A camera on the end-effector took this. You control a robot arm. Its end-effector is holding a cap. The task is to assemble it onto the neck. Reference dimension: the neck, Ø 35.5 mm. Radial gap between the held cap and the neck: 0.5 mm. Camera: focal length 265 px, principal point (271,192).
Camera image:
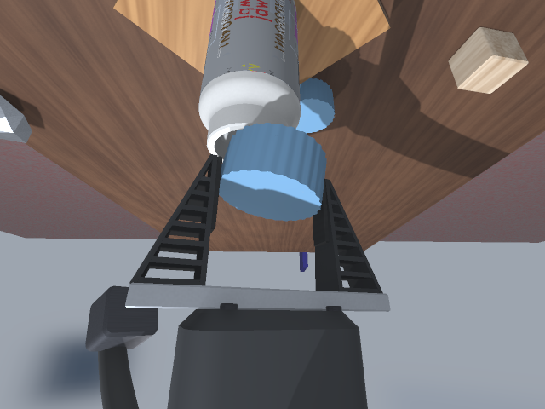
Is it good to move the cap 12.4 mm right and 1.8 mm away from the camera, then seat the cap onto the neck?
No. That move goes the wrong way. Tilt the cap's rear end 10° right and 3° away from the camera, pivoting on its leading end. Shift the cap 12.4 mm left and 1.8 mm away from the camera. Then push it straight on.

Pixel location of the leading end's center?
(277,157)

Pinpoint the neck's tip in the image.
(248,150)

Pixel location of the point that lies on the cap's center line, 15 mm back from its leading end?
(270,187)

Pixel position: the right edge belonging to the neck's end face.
(287,151)

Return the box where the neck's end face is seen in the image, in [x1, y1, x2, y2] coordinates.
[208, 125, 287, 169]

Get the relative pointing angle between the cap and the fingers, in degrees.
11

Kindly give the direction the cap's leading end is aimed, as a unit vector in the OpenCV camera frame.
[0.19, -0.87, 0.45]

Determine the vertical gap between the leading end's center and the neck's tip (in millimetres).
4.0

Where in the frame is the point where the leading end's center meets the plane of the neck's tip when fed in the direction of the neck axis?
(277,149)
